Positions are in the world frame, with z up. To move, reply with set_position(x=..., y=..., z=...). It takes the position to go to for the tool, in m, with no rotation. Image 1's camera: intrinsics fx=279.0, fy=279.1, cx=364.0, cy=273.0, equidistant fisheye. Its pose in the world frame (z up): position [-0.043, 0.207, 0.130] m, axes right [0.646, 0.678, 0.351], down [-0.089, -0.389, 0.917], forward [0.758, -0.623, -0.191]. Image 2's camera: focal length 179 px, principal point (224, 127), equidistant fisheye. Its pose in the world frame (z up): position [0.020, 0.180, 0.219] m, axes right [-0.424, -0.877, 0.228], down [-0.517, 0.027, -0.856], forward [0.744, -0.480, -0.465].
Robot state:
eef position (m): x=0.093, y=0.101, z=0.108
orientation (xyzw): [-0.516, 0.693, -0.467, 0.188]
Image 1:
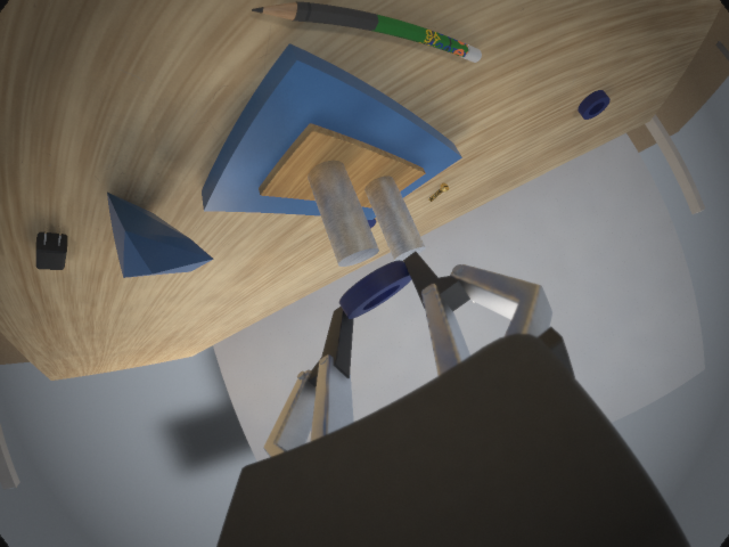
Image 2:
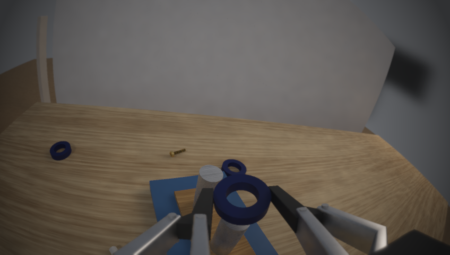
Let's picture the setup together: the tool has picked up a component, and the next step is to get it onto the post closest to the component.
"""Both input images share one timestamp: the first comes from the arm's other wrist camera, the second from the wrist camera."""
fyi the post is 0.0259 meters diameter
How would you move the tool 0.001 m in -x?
set_position(x=0.092, y=0.101, z=0.108)
